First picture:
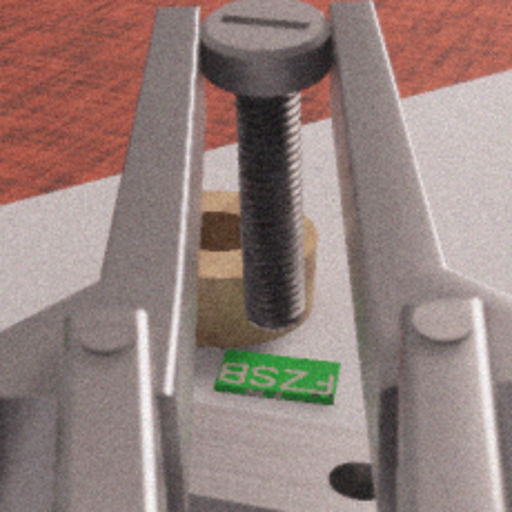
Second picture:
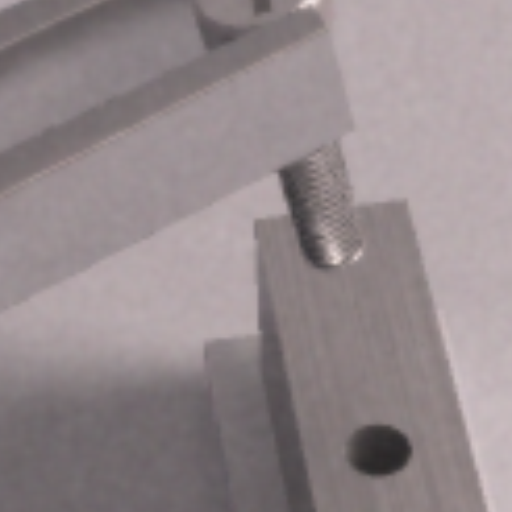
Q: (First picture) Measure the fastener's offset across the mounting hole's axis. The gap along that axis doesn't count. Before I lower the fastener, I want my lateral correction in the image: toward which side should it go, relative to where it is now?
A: The right.
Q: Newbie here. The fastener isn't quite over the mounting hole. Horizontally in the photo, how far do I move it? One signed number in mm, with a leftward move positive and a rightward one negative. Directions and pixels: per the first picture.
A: -12.6 mm
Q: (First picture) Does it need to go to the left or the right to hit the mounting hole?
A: right
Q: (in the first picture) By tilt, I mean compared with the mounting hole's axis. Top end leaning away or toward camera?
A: toward
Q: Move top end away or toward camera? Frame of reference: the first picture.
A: away
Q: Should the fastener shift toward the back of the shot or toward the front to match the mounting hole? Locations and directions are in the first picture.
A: Toward the back
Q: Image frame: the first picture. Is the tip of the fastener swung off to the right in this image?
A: Yes.
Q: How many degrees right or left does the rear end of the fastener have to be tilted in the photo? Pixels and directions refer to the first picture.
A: 4° right.
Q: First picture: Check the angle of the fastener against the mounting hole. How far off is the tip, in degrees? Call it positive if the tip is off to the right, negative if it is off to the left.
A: +4°
